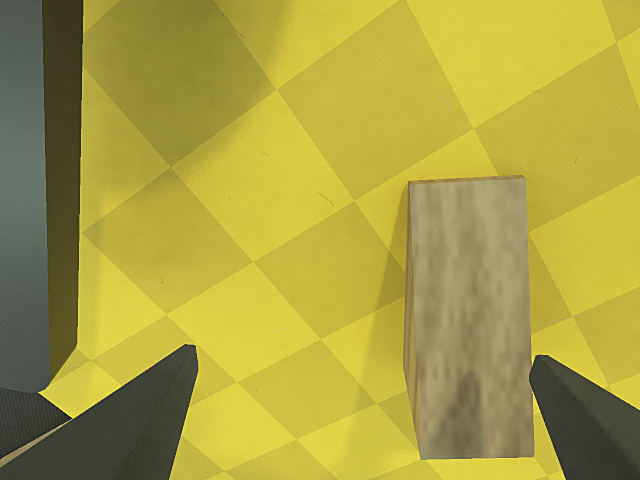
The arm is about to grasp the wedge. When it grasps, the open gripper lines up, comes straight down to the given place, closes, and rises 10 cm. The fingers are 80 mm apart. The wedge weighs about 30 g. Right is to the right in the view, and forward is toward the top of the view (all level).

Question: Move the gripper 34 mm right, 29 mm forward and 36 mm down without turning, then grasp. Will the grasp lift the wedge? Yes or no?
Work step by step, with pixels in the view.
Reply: Open fingertips: [338, 190] and [628, 197]
Their height above the table: 8 mm
Way in: clear.
Between the pads: nothing. They close 1 mm short of it.
Answer: No
